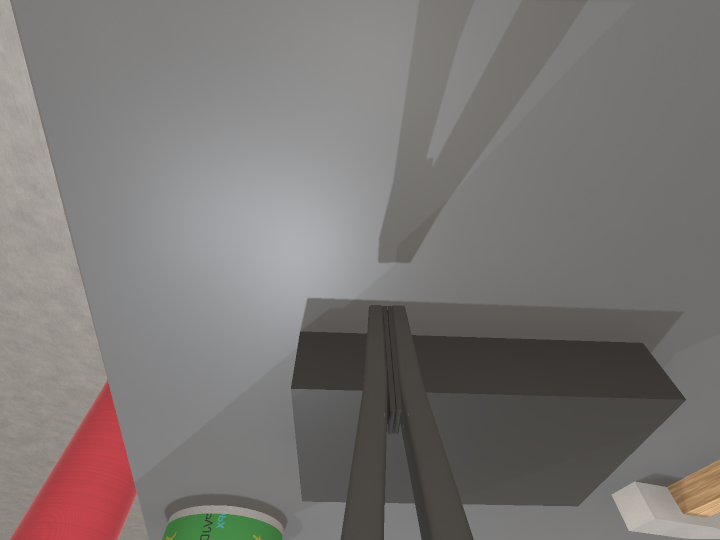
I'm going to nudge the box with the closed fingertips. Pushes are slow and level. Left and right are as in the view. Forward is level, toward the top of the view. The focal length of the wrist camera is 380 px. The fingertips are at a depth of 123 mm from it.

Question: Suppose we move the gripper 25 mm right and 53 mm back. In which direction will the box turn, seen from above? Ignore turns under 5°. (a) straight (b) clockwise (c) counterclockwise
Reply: a

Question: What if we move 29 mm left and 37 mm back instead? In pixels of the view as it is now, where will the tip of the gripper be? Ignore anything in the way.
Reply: (307, 386)

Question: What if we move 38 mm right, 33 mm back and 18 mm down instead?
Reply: (472, 342)
